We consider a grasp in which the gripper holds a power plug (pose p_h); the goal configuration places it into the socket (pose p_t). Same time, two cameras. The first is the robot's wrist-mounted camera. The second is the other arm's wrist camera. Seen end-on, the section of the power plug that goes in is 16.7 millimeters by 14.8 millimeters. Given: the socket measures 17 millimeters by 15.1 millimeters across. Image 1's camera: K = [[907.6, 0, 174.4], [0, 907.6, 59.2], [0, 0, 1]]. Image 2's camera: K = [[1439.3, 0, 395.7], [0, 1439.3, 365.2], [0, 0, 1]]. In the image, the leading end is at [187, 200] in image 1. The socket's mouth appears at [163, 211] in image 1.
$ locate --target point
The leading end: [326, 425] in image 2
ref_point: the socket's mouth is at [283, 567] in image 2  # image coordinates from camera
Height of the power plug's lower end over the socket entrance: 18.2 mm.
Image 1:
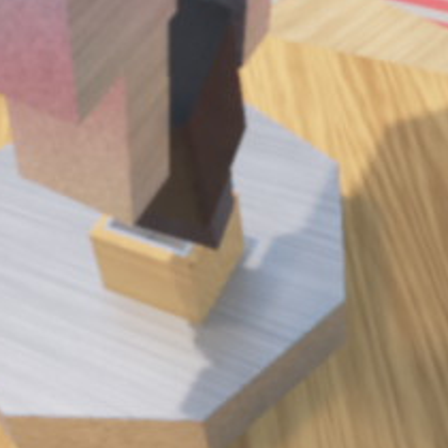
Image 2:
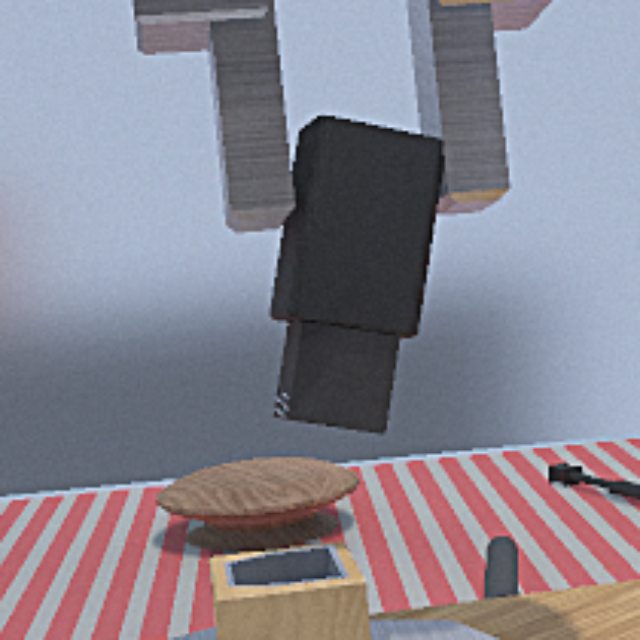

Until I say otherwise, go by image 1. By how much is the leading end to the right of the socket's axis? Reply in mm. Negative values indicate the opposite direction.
5
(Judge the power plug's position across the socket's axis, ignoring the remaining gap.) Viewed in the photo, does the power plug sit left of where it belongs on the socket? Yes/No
No
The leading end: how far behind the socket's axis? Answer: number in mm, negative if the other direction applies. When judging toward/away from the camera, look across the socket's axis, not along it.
-15
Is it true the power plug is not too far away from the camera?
Yes
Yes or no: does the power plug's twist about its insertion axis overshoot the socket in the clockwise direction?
No
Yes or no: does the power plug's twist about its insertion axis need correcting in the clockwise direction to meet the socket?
Yes
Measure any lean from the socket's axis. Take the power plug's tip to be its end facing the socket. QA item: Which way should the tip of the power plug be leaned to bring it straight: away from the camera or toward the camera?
The tip should be leaned 16° toward the camera.
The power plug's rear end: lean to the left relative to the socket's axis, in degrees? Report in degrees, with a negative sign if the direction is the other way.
3
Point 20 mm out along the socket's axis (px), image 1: [148, 139]
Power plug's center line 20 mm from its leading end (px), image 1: [171, 144]
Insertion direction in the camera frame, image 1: [0.13, 0.78, 0.62]
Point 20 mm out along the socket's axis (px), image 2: [271, 434]
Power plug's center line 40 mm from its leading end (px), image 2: [365, 171]
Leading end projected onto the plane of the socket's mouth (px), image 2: [336, 539]
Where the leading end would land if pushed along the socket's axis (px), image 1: [198, 266]
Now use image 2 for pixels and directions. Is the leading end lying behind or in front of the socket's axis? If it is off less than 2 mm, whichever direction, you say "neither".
Behind
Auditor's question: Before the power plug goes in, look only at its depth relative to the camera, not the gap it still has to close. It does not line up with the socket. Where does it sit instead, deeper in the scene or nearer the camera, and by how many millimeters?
Deeper in the scene, 14 mm
